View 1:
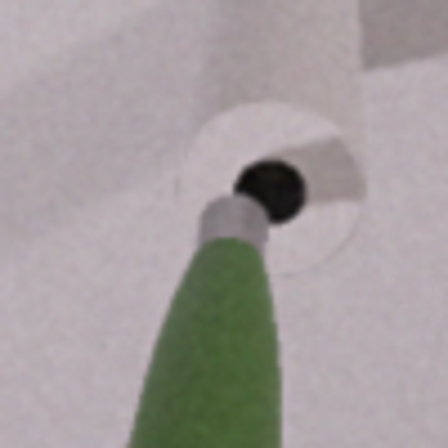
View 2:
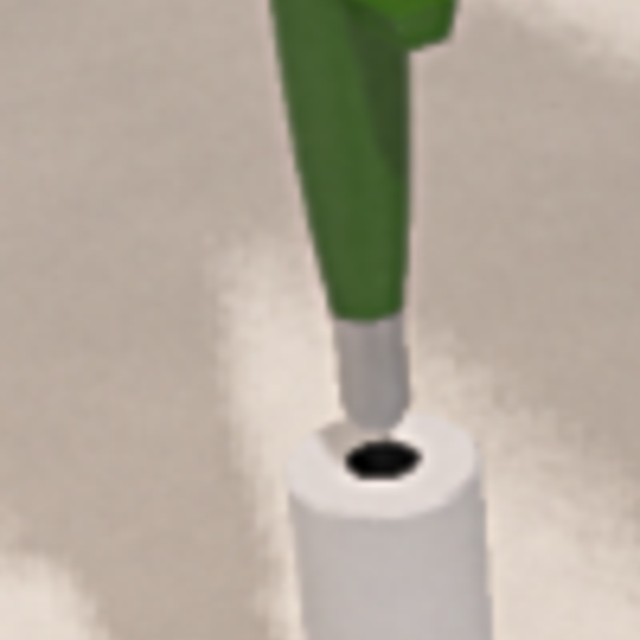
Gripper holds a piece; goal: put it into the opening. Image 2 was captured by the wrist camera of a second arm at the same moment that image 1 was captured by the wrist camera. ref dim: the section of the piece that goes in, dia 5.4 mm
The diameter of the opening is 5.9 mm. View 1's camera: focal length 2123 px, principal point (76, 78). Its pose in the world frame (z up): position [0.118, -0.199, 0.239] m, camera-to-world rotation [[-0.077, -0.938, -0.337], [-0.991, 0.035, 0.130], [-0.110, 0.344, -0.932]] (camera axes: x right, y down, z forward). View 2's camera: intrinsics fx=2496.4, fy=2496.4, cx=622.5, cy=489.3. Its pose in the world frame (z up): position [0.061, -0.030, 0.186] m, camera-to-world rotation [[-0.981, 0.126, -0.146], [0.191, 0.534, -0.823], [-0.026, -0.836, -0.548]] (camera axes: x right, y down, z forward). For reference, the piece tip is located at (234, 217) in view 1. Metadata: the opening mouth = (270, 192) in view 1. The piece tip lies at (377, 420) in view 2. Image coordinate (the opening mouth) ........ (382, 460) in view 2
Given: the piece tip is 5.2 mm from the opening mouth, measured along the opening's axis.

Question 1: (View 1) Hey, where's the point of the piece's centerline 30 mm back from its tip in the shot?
(210, 407)
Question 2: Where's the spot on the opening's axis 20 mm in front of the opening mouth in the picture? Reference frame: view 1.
(263, 304)
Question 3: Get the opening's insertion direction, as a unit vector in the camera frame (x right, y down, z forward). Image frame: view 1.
[0.11, -0.34, 0.93]
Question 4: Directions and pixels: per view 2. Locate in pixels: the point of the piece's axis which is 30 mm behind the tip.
(343, 46)
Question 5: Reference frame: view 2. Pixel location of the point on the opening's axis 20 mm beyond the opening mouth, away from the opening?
(361, 226)
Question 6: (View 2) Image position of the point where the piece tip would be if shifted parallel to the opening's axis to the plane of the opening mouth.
(383, 478)
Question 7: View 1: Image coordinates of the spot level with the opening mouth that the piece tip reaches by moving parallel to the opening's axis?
(237, 190)
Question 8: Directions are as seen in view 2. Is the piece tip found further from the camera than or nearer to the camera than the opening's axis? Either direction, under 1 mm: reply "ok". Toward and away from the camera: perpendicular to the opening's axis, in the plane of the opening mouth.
nearer
